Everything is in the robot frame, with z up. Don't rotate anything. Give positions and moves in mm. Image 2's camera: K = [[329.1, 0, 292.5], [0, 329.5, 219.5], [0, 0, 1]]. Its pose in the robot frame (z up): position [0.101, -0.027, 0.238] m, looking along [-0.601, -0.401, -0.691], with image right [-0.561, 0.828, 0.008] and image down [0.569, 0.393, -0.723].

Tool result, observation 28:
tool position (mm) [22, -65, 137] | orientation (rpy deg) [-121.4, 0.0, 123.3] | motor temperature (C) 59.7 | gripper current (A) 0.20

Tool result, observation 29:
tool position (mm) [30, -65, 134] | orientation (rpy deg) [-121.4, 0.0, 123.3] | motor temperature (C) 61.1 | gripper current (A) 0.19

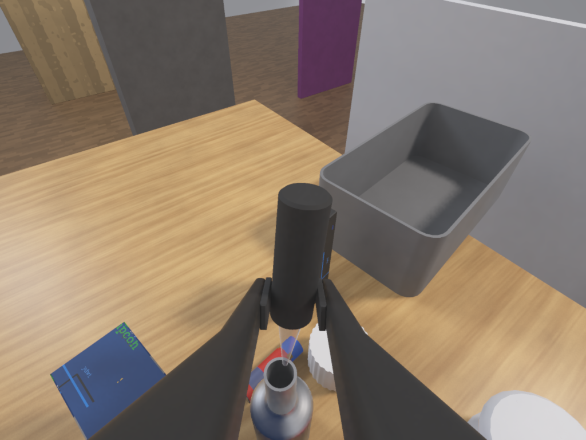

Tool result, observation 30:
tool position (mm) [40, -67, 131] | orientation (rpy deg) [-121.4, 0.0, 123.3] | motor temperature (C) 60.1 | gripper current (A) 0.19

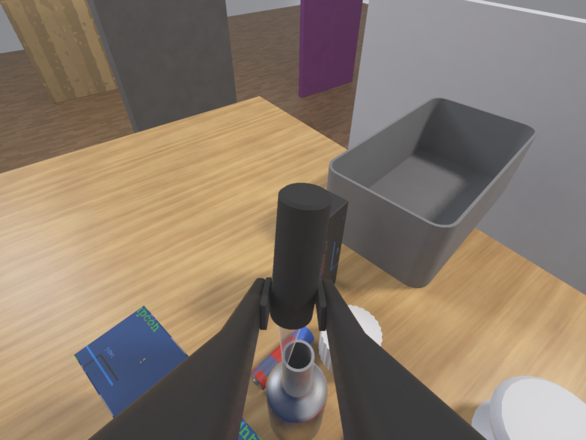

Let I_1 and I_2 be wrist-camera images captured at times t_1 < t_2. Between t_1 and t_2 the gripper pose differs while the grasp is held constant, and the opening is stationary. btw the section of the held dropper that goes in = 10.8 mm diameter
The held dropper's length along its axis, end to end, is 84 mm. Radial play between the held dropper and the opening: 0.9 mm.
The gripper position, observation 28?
[22, -65, 137]
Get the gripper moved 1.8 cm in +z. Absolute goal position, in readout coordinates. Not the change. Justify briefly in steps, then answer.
Now at [40, -67, 131]
Move by [0, 0, 18]
x: 40 + 0 = 40
y: -67 + 0 = -67
z: 131 + 18 = 149
Answer: [40, -67, 149]
